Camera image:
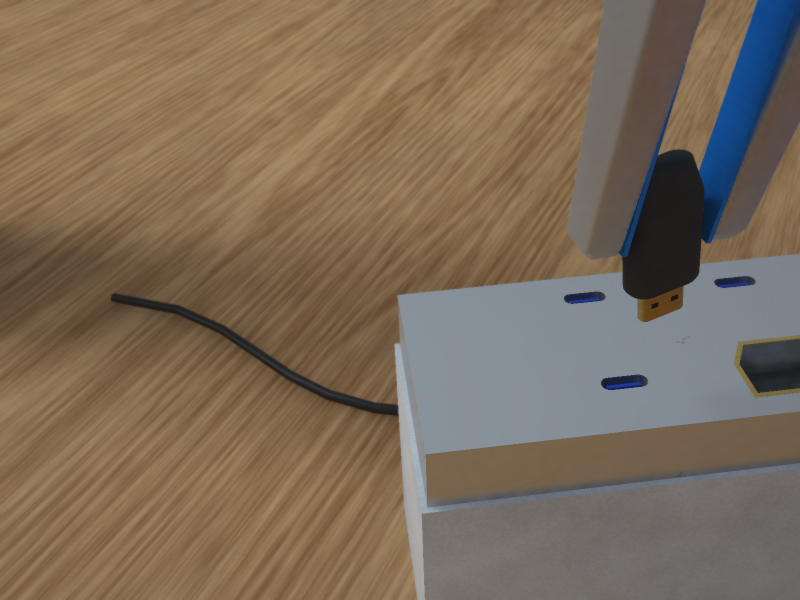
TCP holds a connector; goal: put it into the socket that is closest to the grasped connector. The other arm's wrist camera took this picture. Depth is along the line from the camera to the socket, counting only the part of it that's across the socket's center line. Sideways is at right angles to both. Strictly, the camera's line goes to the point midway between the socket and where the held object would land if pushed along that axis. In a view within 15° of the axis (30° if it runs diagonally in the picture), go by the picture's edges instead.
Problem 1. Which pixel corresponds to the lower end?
x=660, y=311

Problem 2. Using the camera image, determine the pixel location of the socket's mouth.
x=624, y=382

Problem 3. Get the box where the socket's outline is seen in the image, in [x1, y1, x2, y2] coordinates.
[600, 374, 648, 390]

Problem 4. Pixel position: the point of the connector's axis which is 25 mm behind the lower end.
x=662, y=190

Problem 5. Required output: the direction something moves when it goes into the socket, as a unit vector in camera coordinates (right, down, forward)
[0.04, 0.77, 0.64]

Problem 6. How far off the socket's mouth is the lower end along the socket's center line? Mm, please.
18.7 mm

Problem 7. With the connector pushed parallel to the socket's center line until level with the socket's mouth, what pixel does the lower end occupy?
x=642, y=388

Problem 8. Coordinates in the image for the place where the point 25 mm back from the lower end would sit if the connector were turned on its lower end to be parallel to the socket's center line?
x=688, y=185

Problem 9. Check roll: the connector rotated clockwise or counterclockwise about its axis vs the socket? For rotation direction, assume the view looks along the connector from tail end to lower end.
counterclockwise

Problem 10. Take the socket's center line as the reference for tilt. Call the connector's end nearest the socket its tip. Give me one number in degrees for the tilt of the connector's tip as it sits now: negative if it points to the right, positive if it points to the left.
-8°

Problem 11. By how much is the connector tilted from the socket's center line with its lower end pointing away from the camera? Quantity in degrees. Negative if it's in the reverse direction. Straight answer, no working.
4

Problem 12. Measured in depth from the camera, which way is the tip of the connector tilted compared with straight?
Away from the camera

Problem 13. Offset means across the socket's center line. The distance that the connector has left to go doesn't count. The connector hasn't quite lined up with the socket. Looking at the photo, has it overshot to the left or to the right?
It has overshot to the right.

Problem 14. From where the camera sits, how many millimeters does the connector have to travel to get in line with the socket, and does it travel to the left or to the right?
3.4 mm, to the left

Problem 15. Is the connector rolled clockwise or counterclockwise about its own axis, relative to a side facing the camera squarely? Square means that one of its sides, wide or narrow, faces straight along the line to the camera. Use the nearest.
counterclockwise
